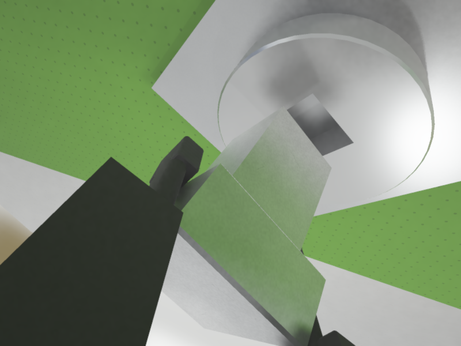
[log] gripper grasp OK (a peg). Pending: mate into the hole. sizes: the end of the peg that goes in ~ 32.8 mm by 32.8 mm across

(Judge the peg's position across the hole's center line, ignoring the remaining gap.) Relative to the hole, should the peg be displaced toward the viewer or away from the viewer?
Away from the viewer
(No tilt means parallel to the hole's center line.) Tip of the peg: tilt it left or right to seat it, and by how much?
Left by 7°
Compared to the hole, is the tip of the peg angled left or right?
Right.
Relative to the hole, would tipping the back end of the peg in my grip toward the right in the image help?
Yes
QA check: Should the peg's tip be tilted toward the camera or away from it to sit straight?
The tip should be tilted 3° toward the camera.
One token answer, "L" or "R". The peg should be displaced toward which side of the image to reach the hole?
R
